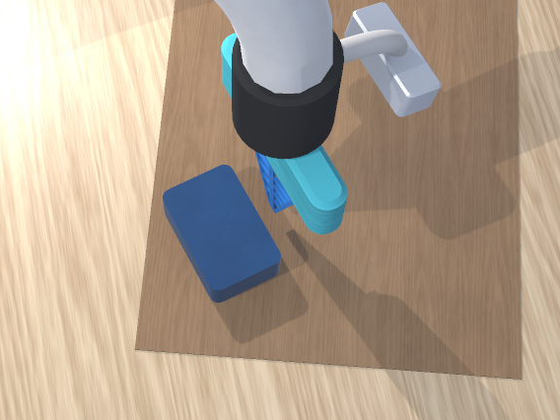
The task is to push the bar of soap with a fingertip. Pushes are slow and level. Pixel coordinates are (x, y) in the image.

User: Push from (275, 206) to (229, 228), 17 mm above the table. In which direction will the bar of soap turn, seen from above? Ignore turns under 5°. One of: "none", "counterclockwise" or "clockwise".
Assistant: none
